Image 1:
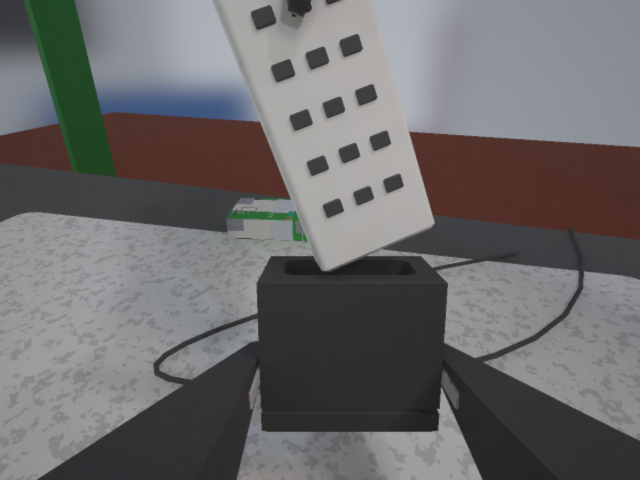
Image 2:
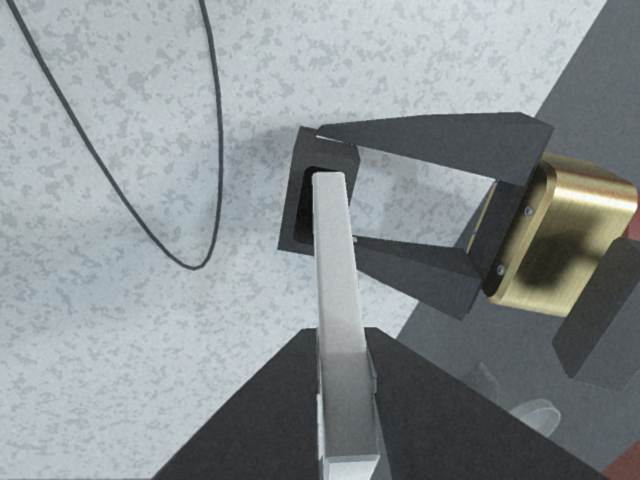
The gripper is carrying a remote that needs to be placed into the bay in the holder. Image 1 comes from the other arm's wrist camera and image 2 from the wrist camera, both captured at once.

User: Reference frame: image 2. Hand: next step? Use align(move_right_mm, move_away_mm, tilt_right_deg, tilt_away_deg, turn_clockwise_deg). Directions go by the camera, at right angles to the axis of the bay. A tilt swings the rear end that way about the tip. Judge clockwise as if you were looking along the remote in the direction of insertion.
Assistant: align(-5.1, 6.6, -4, -21, 11)
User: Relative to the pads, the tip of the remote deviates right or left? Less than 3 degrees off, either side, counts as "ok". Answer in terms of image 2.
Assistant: ok
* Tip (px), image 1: [374, 244]
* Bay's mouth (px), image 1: [348, 267]
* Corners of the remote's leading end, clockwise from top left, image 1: [319, 261], [416, 219], [432, 227], [327, 272]
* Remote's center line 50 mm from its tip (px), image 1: [316, 74]
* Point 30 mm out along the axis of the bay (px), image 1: [350, 169]
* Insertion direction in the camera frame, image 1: [0.00, 0.98, 0.20]
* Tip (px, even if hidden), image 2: [327, 202]
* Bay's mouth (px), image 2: [316, 208]
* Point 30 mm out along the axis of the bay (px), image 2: [314, 237]
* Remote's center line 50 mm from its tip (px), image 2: [335, 297]
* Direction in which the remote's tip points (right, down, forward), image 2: [-0.05, -0.75, 0.66]
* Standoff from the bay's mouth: 8 mm
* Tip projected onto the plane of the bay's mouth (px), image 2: [327, 195]
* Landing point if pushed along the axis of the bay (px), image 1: [373, 270]
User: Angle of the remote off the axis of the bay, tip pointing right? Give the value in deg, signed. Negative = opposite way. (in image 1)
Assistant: 19
